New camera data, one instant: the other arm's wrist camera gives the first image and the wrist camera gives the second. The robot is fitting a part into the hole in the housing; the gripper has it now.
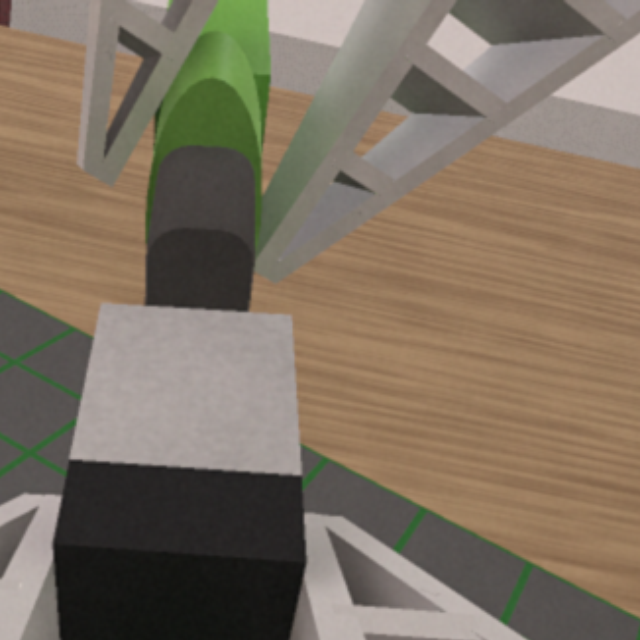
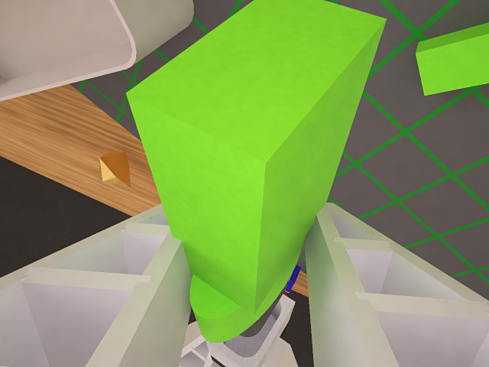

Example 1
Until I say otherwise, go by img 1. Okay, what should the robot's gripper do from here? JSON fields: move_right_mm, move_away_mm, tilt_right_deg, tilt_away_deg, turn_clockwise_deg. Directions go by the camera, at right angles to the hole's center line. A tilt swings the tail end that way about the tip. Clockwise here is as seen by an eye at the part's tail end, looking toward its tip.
{"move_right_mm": -0.1, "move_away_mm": -0.2, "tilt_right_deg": 0, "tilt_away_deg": 0, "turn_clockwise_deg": 0}
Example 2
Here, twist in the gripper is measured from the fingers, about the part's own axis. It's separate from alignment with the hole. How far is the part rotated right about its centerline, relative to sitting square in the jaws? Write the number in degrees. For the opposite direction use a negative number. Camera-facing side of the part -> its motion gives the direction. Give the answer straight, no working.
-30
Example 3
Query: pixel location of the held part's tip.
[197, 306]
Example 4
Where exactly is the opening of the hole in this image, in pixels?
[188, 417]
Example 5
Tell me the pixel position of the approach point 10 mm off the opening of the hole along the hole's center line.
[193, 345]
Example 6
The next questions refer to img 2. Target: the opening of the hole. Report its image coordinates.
[251, 320]
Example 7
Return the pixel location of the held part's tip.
[254, 297]
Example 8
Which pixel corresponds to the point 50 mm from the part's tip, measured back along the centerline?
[264, 142]
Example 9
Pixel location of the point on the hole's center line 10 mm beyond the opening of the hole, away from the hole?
[252, 307]
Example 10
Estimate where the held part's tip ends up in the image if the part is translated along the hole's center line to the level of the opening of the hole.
[252, 319]
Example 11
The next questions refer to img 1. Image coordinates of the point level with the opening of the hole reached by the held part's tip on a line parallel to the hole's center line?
[189, 418]
